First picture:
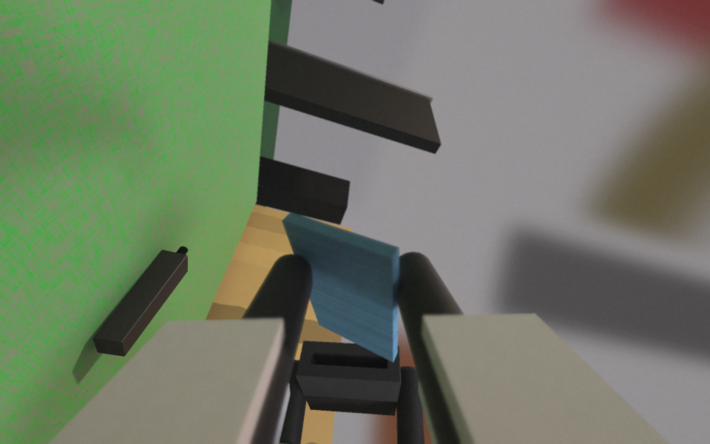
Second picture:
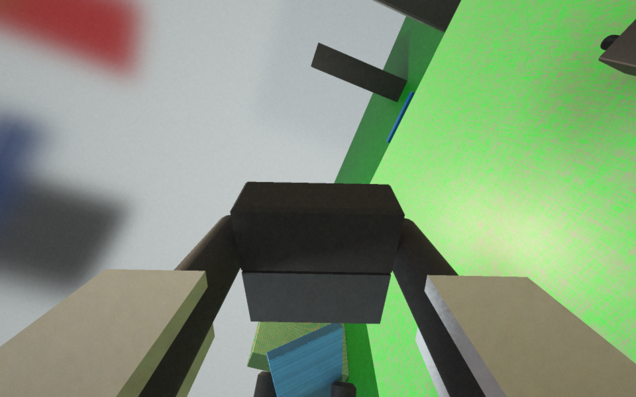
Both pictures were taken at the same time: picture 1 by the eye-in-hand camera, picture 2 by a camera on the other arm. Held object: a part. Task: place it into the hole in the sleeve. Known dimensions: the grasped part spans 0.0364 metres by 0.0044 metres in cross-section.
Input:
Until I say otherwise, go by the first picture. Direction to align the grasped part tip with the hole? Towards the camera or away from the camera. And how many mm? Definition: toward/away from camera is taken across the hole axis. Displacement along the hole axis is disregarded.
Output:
away, 1 mm
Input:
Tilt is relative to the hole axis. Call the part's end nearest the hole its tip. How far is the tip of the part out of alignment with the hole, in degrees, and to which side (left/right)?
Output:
3 degrees, right
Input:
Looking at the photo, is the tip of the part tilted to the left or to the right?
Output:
To the right.
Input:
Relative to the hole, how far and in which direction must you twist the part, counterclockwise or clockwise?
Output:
Twist it 25° counterclockwise.
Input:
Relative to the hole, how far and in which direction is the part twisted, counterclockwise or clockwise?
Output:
It's twisted 25° clockwise.
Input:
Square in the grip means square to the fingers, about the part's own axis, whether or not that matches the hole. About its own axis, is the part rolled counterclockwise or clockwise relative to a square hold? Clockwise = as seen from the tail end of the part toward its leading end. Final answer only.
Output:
clockwise
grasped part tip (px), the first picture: (356, 338)
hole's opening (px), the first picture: (349, 360)
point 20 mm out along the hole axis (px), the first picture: (347, 341)
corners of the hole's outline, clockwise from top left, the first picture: (312, 352), (387, 356), (388, 368), (310, 364)
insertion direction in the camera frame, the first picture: [0.03, 0.74, 0.67]
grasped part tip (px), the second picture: (305, 339)
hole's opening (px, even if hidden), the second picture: (315, 303)
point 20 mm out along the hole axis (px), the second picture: (315, 332)
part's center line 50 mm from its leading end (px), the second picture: (311, 392)
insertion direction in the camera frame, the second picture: [0.02, -0.86, -0.51]
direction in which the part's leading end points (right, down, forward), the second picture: [-0.04, -0.87, -0.50]
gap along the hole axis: 25 mm
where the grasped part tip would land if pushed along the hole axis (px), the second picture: (305, 304)
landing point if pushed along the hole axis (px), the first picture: (357, 362)
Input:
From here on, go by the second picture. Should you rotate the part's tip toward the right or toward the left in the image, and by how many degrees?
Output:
Toward the right, 3°
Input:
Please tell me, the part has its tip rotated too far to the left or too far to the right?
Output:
Too far to the left.
